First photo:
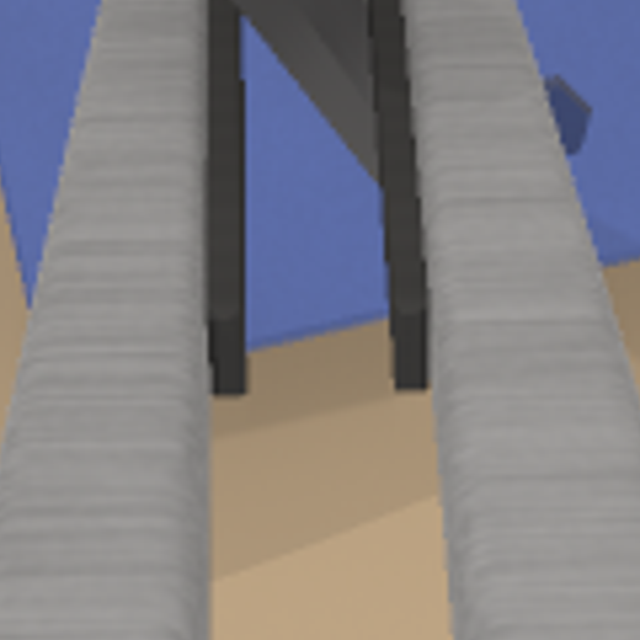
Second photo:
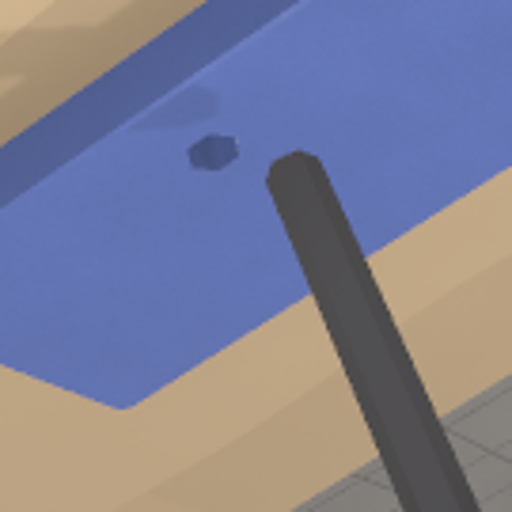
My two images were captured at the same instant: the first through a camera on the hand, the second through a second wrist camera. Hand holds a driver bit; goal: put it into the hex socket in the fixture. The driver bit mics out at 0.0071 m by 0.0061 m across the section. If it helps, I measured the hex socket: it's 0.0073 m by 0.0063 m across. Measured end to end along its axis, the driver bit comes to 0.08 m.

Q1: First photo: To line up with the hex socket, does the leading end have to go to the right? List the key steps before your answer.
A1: Leading end at (415, 161), hex socket at (547, 119)
Gap along the axis ≈ 11.4 mm
Pushed straight in, it lands at (422, 172)
Its miss has a component of 125.8 px to the left
Scale that way ≈ 12.77 px/mm
Offset = 125.8 / 12.77 = 9.9 mm
Answer: Yes

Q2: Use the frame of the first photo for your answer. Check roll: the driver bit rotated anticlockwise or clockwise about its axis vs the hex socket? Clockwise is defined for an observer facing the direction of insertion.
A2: Clockwise

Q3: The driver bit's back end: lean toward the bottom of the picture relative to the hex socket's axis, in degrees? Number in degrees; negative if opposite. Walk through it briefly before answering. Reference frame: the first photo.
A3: Leading end at (415, 161)
50 mm back along its center line: (317, 17)
If it were straight, that would be at (370, 94)
The difference has a component of 79.2 px toward the top of the picture
At about 17.02 px/mm, that's 79.2 / 17.02 = 4.7 mm
Its back end leans asin(4.7 / 50) = 5° that way, so its leading end points toward the bottom of the picture
Answer: -5

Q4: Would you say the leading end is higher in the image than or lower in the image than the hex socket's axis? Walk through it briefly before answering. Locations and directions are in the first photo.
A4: Leading end at (415, 161), hex socket at (547, 119)
Gap along the axis ≈ 11.4 mm
Pushed straight in, it lands at (422, 172)
Its miss has a component of 51.5 px toward the bottom of the picture
Scale that way ≈ 12.64 px/mm
Offset = 51.5 / 12.64 = 4.1 mm
Answer: Lower

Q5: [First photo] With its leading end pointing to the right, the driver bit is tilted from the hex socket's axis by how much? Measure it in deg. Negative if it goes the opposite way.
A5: 3

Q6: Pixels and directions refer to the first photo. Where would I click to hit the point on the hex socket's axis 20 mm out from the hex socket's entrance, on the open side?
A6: (545, 93)

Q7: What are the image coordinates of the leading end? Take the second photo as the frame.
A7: (291, 167)

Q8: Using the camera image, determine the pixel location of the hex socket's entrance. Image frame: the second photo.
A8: (213, 152)

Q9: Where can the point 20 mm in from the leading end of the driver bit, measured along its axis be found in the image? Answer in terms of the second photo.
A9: (349, 299)

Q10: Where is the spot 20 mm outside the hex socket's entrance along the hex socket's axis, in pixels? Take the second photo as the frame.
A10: (246, 272)

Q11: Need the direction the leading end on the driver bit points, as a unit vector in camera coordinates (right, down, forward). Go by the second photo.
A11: [-0.42, -0.75, 0.51]

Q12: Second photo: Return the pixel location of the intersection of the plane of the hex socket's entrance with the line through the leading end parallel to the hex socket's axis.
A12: (270, 102)
